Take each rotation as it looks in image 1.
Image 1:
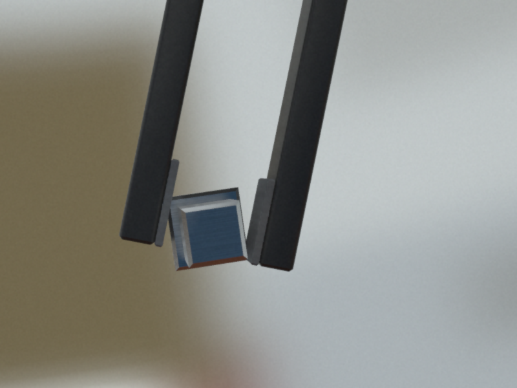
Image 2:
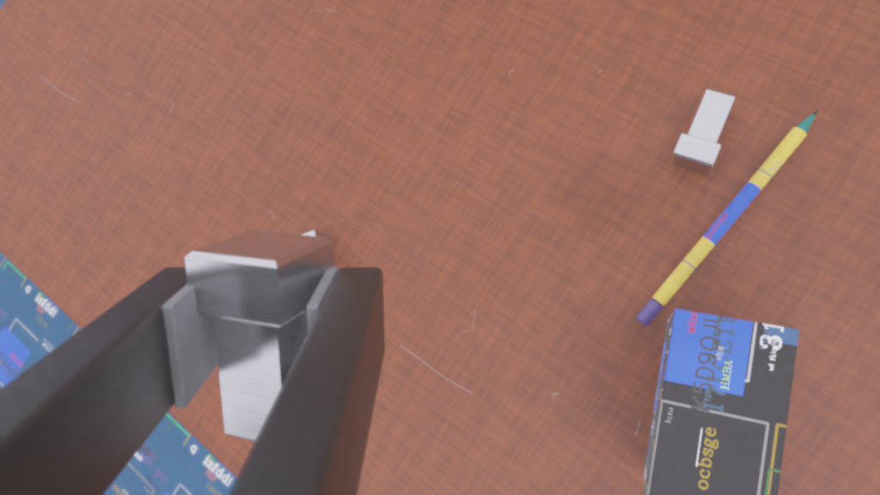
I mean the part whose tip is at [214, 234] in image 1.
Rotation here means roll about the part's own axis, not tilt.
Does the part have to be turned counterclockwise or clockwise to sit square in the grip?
clockwise

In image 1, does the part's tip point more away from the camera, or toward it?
toward
